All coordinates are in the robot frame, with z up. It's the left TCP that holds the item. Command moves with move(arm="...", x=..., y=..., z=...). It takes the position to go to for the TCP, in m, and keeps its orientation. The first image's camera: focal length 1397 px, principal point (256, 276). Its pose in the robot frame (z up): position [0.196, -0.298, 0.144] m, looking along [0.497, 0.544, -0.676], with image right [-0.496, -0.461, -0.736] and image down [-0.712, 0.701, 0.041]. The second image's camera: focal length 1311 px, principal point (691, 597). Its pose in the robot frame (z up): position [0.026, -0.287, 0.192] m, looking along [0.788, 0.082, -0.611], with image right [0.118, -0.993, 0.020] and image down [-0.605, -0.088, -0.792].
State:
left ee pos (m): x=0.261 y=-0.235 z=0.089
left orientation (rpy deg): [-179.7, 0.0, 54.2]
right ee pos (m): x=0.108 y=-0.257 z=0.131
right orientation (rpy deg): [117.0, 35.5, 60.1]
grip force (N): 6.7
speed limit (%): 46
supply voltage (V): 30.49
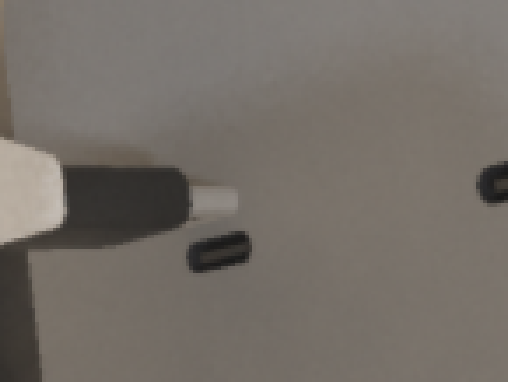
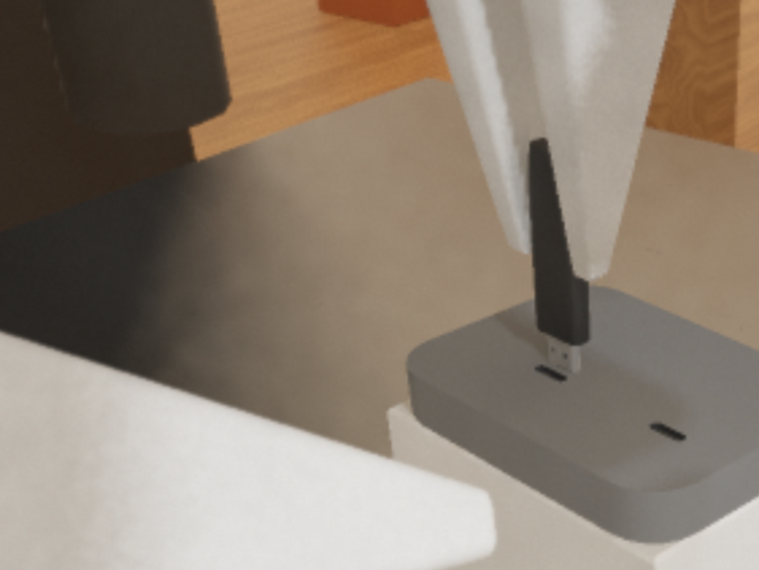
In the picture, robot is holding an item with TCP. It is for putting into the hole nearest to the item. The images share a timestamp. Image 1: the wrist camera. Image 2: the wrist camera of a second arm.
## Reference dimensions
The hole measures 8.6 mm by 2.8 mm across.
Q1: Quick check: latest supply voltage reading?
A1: 30.49 V
